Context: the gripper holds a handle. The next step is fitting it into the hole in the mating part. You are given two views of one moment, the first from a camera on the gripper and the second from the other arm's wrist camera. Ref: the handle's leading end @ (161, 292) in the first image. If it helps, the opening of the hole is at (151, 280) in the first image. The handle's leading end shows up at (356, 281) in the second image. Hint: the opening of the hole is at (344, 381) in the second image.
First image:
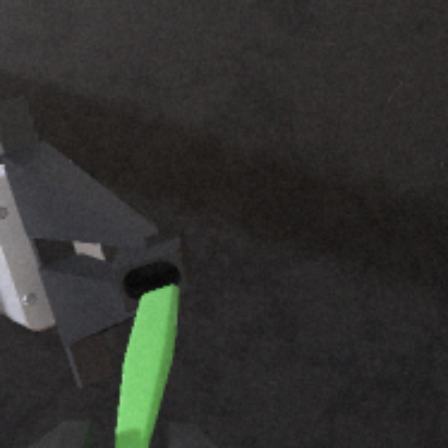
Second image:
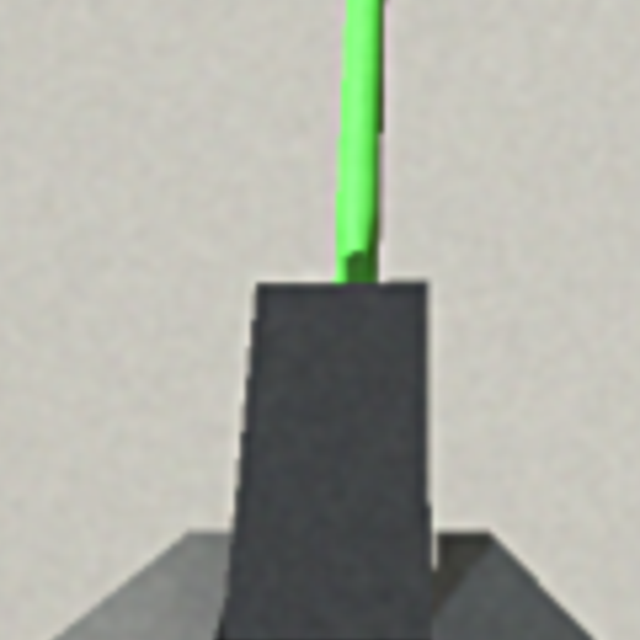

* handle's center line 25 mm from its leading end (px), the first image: (156, 317)
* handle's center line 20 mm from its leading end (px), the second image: (361, 140)
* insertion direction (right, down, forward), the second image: [0.01, 0.56, -0.83]
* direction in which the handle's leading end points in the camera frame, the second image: [0.01, 0.57, -0.82]
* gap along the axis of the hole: 16 mm
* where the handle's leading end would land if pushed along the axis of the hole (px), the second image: (351, 411)
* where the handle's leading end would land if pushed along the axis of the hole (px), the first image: (162, 279)

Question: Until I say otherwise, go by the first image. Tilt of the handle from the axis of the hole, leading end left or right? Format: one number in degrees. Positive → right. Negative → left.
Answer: 1

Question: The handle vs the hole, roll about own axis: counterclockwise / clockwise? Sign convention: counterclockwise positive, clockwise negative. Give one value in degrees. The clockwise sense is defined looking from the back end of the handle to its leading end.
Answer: 2

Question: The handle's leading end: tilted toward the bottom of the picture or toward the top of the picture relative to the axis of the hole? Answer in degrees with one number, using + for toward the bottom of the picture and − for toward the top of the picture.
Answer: 0

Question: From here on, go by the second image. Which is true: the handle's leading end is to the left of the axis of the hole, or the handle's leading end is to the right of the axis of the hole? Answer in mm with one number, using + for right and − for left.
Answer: 1
